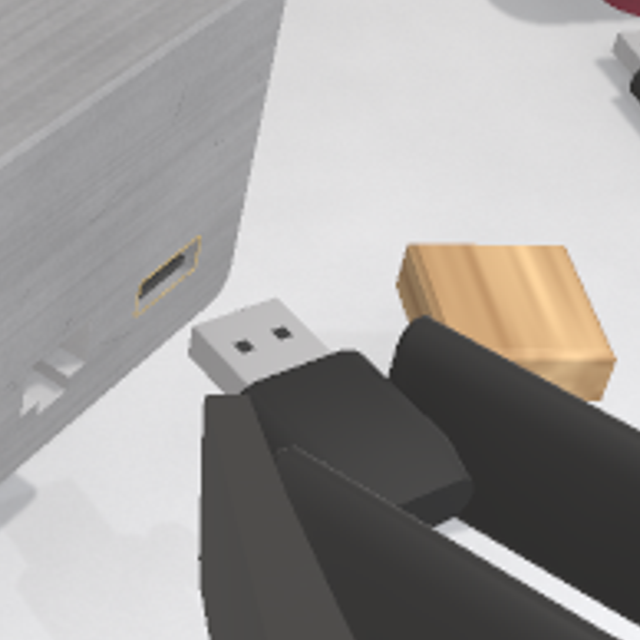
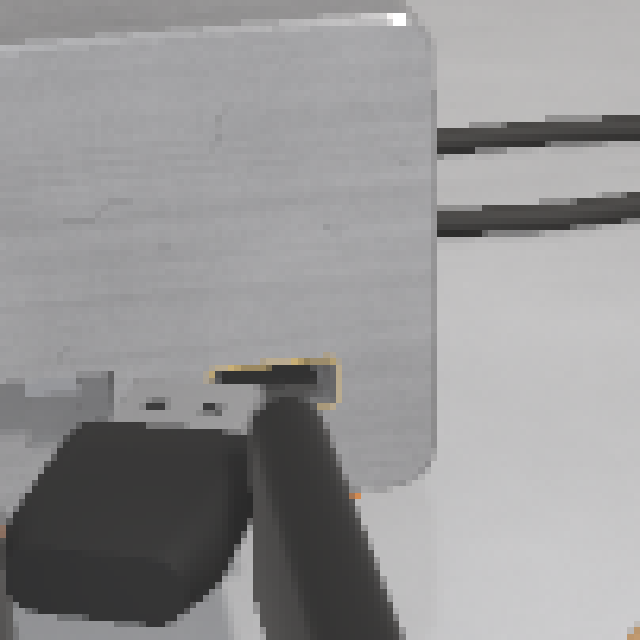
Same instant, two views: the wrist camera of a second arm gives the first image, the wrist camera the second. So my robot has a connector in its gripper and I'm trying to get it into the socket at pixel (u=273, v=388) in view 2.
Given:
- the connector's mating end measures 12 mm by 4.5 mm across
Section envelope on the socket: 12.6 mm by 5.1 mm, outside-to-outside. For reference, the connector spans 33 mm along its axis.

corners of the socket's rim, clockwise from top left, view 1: (140, 284), (199, 236), (193, 267), (135, 315)
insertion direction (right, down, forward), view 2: [-0.08, -0.39, 0.92]
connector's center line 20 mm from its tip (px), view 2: (141, 505)
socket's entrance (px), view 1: (167, 275)
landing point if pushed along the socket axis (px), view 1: (132, 268)
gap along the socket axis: 1.42 cm
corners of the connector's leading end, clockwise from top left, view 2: (138, 376), (263, 384), (264, 428), (140, 419)
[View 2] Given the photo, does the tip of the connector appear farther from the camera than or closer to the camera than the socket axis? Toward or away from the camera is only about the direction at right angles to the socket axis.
closer
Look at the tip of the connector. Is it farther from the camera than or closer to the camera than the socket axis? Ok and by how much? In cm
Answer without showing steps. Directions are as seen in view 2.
0.84 cm closer
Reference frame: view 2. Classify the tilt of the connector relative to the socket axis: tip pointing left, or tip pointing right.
right
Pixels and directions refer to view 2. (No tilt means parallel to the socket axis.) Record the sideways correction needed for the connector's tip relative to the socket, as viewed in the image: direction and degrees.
Left, 20°
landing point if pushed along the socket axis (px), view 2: (184, 337)
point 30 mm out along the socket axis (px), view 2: (324, 542)
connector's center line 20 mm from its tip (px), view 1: (337, 434)
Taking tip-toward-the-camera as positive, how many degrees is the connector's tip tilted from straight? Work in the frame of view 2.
-7 degrees
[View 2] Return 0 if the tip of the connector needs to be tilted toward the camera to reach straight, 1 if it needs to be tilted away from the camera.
0
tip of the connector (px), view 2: (201, 402)
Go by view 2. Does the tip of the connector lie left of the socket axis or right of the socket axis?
left
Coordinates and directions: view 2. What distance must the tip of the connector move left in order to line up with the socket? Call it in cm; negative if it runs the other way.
-0.71
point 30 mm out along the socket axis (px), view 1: (376, 395)
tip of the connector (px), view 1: (231, 325)
